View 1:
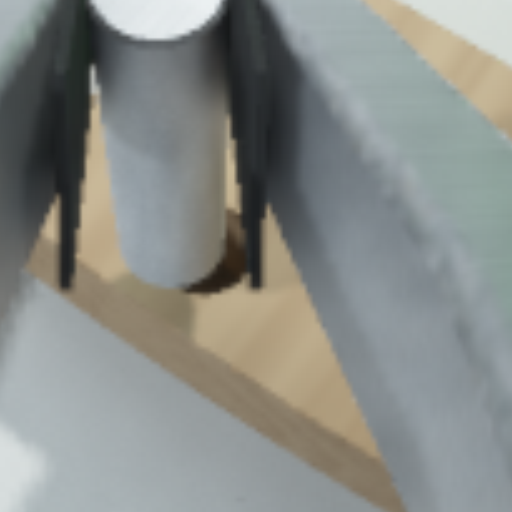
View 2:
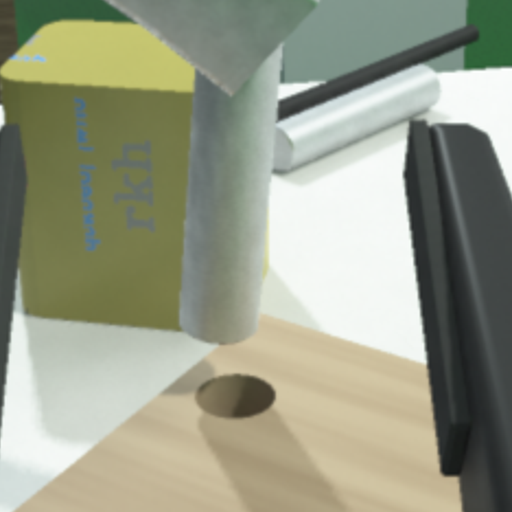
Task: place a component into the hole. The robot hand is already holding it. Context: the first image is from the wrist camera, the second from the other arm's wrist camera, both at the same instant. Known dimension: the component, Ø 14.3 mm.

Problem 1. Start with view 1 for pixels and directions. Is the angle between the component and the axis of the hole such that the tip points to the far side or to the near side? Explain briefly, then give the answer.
Tip at [171, 242]
50 mm back along its center line: [162, 77]
If it were straight, that would be at [175, 115]
The difference has a component of 38.2 px to the far side
At about 8.36 px/mm, that's 38.2 / 8.36 = 4.6 mm
Its back end leans asin(4.6 / 50) = 5° that way, so its tip points to the near side
Answer: Near side
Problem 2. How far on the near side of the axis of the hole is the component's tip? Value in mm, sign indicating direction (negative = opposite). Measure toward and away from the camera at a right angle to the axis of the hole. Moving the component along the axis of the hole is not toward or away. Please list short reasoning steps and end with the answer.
View 1: tip at [171, 242], hole at [204, 247]
View 2: tip at [218, 326], hole at [235, 395]
Let g be the gap along the axis, d the offset away from view 1's camera, and s the offset to the right in view 1
s ≈ -4.6 mm
In view 1 it looks 0.4 mm out along the axis: 0.28 g + 0.96 d + 0.04 s = 0.4
In view 2 it looks 12.5 mm out along the axis: 0.84 g - 0.01 d - 0.55 s = 12.5
Solving: g = 11.8 mm, d = -2.8 mm
Answer: +2.8
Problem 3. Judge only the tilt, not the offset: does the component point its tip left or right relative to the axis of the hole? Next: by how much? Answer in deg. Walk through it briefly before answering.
Tip at [171, 242]
50 mm back along its center line: [162, 77]
If it were straight, that would be at [175, 115]
The difference has a component of 16.1 px left
At about 9.38 px/mm, that's 16.1 / 9.38 = 1.7 mm
Its back end leans asin(1.7 / 50) = 2° that way, so its tip points right
Answer: 2 deg right
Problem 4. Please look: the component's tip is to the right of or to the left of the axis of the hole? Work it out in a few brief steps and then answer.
Tip at [171, 242], hole at [204, 247]
Gap along the axis ≈ 11.9 mm
Pushed straight in, it lands at [170, 264]
Its miss has a component of 32.1 px left
Scale that way ≈ 7.0 px/mm
Offset = 32.1 / 7.0 = 4.6 mm
Answer: Left
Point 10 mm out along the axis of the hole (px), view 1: [206, 228]
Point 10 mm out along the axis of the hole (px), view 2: [234, 348]
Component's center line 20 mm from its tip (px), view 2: [225, 226]
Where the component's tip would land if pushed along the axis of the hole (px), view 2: [220, 382]
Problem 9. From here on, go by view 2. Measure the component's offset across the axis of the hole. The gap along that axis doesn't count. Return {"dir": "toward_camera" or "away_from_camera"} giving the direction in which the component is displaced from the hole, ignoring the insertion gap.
{"dir": "away_from_camera"}
